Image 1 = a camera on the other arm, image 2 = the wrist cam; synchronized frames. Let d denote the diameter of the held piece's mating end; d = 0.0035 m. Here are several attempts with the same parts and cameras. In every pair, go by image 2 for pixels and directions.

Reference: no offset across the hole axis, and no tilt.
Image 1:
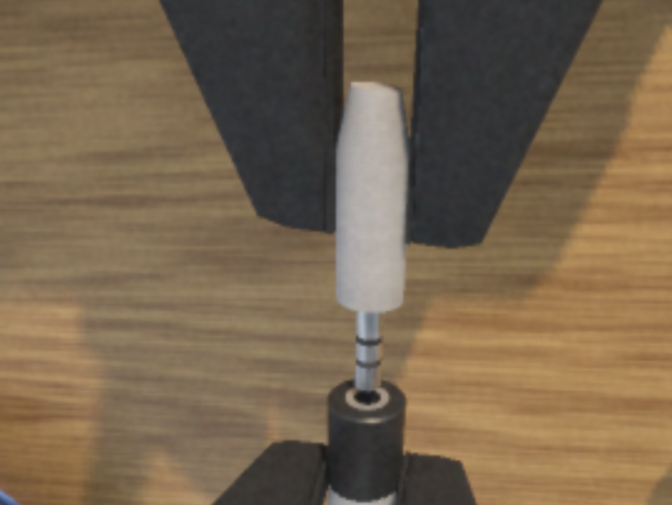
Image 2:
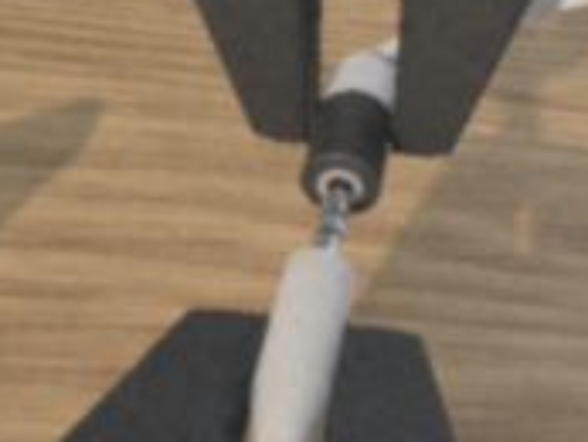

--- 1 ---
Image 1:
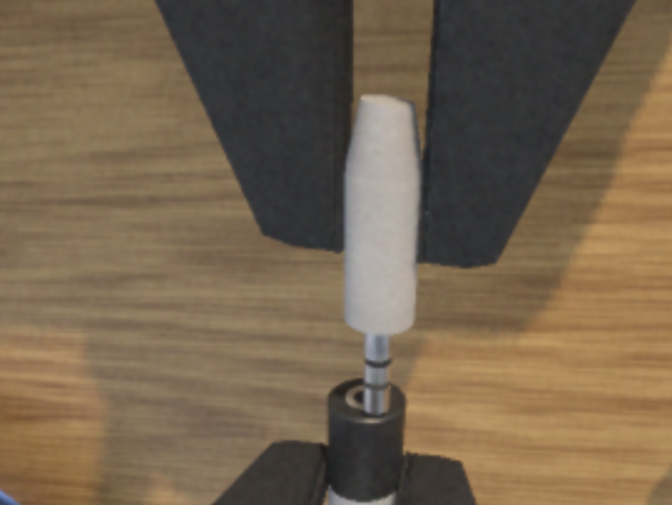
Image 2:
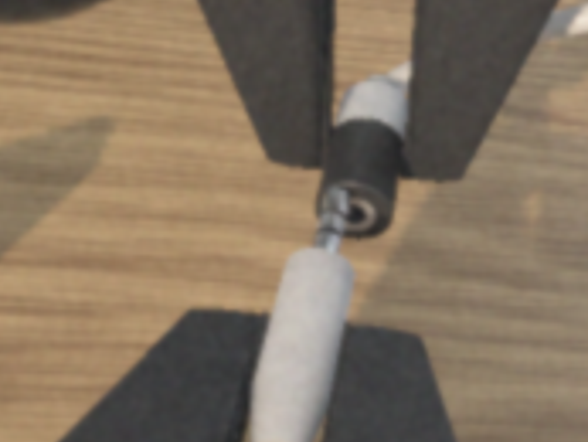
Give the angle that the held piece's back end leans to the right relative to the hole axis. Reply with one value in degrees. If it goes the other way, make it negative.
0

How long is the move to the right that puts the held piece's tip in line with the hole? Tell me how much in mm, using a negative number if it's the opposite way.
+3
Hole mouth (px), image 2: (353, 214)
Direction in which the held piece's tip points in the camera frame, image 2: [0.06, -0.70, 0.71]
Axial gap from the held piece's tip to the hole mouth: 1 mm

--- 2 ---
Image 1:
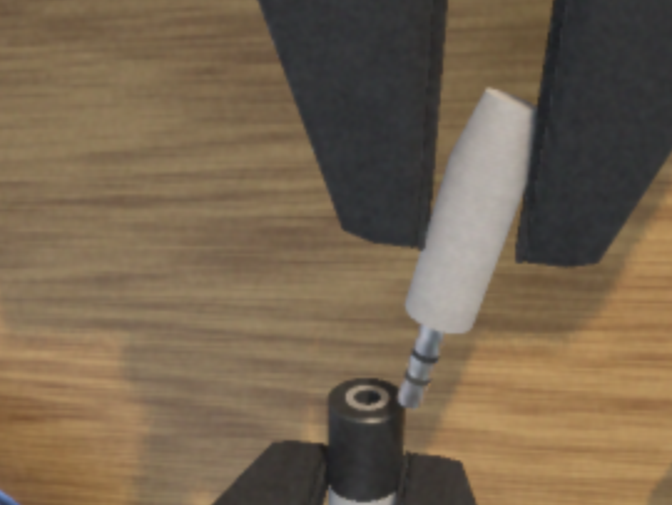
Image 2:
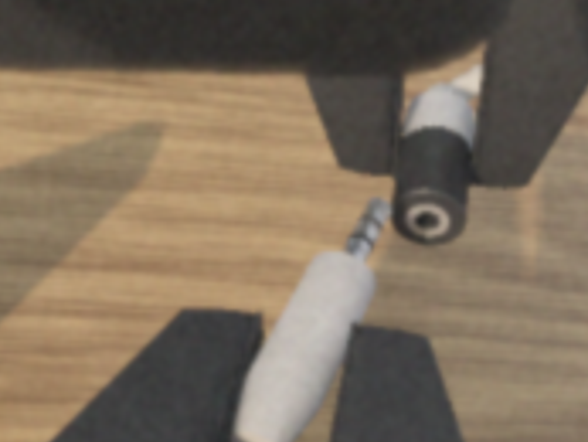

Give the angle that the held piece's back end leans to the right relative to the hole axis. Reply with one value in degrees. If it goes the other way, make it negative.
-12

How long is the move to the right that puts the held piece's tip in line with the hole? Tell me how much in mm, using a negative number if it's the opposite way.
+7
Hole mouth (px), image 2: (427, 220)
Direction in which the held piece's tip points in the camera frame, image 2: [0.26, -0.65, 0.71]
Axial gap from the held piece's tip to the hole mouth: 4 mm

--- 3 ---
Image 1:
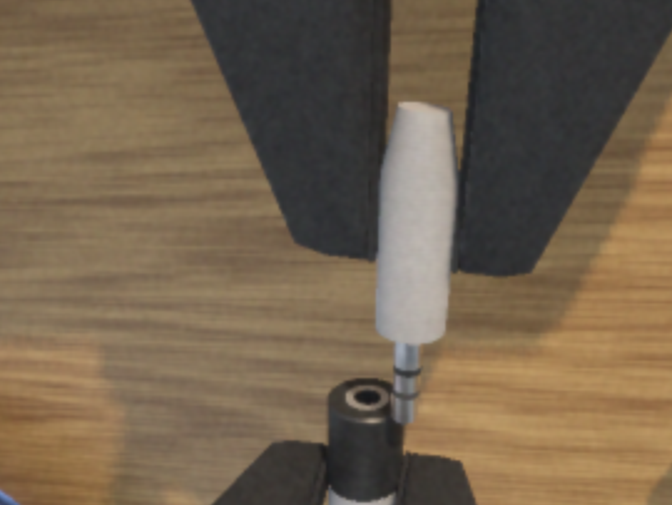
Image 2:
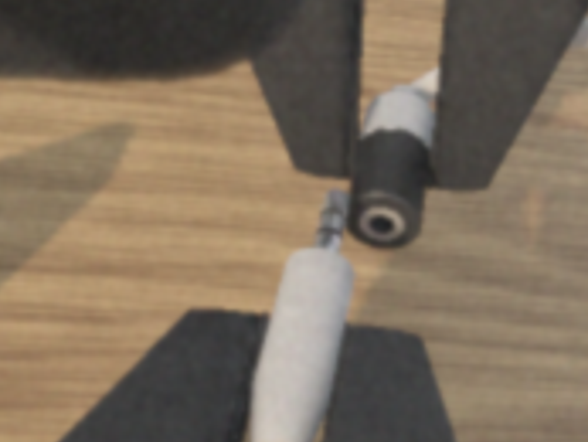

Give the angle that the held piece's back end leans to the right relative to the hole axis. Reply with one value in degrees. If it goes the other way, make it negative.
0

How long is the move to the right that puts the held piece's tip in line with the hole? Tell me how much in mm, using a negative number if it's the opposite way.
+7
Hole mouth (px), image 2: (381, 224)
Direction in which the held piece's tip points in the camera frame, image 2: [0.06, -0.70, 0.71]
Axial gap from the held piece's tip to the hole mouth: 1 mm

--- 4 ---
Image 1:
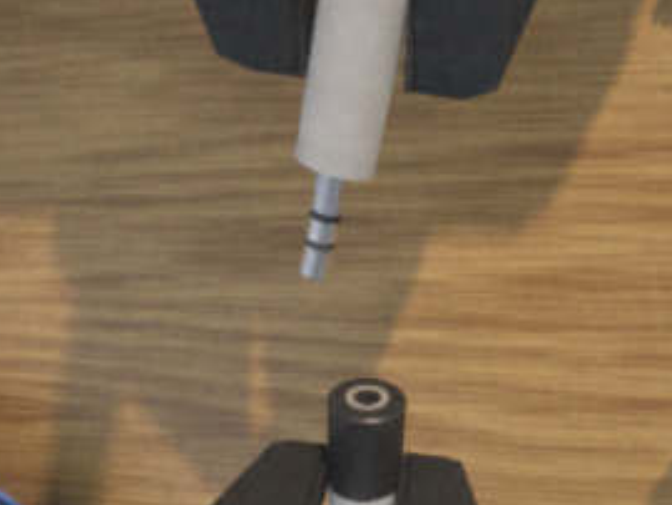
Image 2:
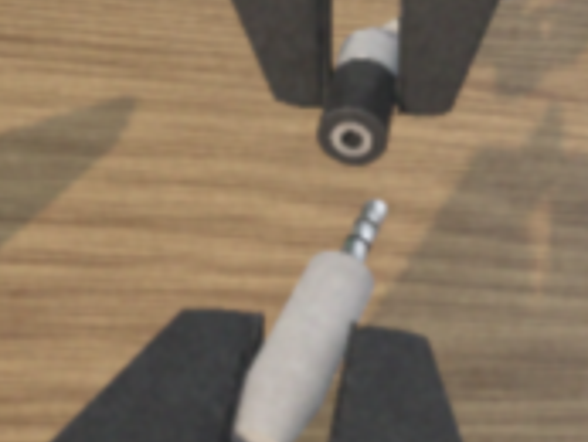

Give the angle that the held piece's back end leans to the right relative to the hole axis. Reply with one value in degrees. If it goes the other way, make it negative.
-11

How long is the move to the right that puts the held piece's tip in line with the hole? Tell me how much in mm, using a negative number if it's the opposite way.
-6
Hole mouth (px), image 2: (351, 139)
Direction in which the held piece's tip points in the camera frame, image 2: [0.24, -0.63, 0.74]
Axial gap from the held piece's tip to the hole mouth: 19 mm
